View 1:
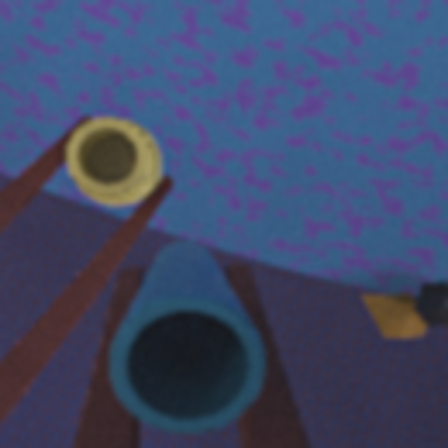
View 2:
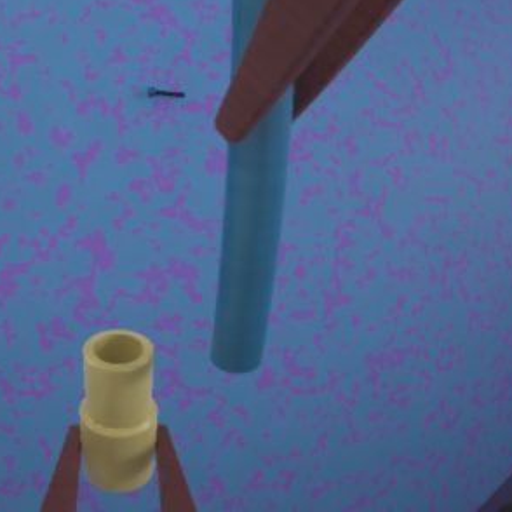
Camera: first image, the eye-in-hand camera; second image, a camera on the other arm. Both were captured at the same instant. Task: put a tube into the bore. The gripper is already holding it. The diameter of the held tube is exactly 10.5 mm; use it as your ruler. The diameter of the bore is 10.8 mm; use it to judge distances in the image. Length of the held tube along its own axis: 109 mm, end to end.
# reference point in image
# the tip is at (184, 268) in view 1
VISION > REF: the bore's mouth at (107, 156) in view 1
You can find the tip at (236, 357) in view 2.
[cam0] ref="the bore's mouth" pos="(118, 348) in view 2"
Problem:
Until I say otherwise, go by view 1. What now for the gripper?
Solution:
Move the tube 13.5 mm to the left and 20.6 mm toward the top of the picture. Then guide it straight in.
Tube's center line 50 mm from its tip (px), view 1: (185, 293)
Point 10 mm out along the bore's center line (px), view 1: (103, 153)
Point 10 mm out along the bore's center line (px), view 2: (118, 310)
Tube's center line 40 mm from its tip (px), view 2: (257, 168)
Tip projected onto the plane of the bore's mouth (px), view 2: (234, 367)
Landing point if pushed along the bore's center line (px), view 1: (184, 267)
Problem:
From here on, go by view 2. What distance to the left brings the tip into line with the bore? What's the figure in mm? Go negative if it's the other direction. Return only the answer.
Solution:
24.2
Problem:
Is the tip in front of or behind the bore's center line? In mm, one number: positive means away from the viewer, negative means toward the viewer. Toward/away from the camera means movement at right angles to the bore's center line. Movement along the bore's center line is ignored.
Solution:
-4.7
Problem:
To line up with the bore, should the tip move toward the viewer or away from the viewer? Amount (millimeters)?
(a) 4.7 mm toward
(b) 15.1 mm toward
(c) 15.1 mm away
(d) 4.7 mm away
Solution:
d
